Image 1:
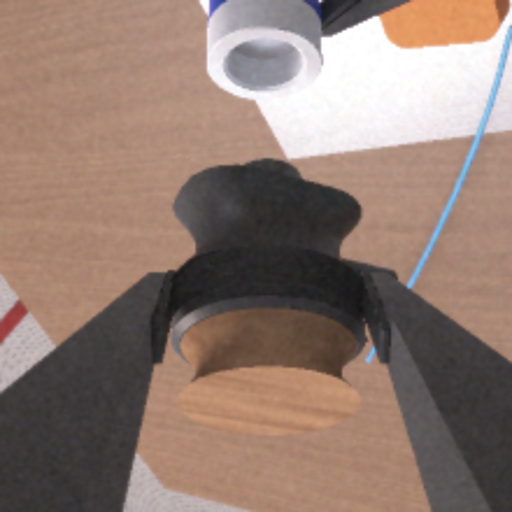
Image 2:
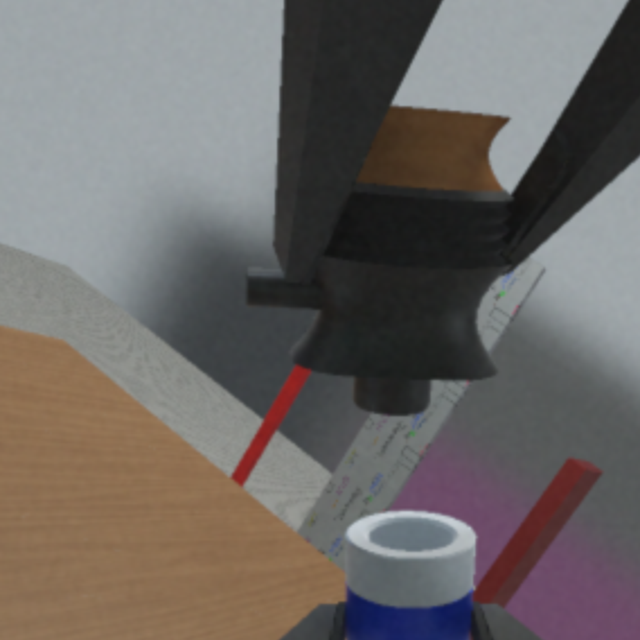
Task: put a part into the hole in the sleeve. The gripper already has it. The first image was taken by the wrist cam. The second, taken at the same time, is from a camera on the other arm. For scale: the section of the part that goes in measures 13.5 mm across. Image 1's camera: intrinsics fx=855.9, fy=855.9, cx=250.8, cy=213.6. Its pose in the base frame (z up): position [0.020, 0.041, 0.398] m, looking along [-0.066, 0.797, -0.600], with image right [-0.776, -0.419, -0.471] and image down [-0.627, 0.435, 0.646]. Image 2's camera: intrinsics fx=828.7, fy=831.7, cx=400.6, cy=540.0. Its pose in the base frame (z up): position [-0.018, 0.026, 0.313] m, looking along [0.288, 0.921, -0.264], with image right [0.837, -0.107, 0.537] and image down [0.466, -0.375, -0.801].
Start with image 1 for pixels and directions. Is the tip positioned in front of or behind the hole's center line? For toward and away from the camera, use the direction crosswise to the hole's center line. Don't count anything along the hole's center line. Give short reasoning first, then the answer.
Image 1: tip at (267, 178), hole at (264, 66)
Image 2: tip at (390, 404), hole at (411, 533)
Let g be the gap along the axis, d the offset away from image 1's camera, and s the offset to the right in image 1
s ≈ 0.3 mm
In image 1 it looks 21.4 mm out along the axis: 0.78 g + 0.62 d = 21.4
In image 2 it looks -4.2 mm across the axis (right is positive): -0.55 d - 0.83 s = -4.2
Solving: g = 21.7 mm, d = 7.2 mm
=> behind
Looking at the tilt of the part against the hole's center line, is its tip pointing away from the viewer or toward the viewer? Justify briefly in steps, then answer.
If it were straight, the part would be seen about 59° from end-on
It's seen about 54° from end-on
Its back end leans 59 - 54 = 5° toward the viewer, so its tip points away from the viewer
=> away
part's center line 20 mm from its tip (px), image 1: (268, 268)
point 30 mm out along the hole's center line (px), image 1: (266, 197)
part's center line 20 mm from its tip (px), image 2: (399, 285)
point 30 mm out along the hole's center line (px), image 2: (416, 362)
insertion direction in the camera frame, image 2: [-0.02, 0.93, 0.38]
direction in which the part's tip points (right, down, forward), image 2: [-0.08, 0.89, 0.44]
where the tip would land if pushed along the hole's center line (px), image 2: (388, 520)
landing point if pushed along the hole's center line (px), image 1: (266, 88)
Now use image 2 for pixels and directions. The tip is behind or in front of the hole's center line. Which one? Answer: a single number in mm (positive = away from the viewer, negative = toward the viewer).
5.8
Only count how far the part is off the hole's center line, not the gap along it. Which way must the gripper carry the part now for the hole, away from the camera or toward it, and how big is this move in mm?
Toward the camera, 5.8 mm.
